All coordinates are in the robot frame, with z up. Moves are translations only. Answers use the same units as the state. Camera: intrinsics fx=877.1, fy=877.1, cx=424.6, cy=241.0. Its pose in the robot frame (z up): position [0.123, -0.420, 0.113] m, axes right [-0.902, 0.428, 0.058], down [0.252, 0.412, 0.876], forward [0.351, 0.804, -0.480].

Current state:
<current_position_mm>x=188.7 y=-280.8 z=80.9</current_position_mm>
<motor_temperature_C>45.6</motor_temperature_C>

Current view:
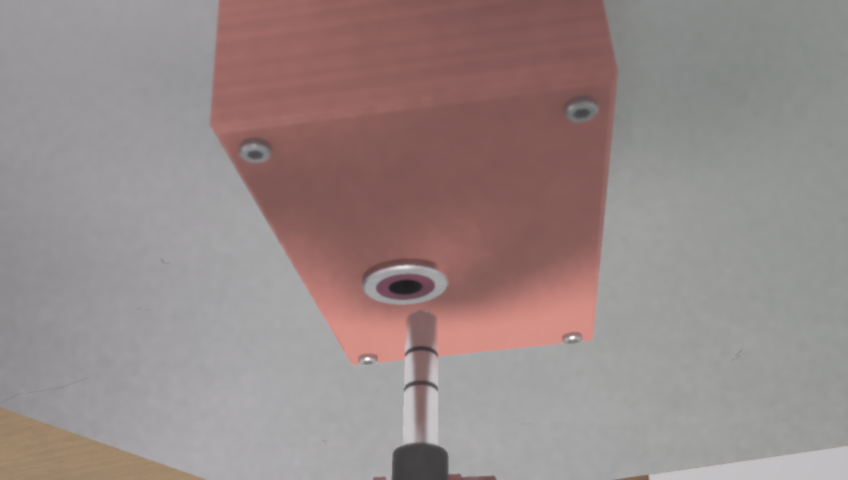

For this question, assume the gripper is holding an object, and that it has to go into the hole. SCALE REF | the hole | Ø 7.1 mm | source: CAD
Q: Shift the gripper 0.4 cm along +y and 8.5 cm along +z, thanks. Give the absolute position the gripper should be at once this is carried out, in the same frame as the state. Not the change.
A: x=188.7 y=-276.8 z=165.9
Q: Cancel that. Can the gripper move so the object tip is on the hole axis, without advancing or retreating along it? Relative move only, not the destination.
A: x=3.2 y=-0.1 z=0.0
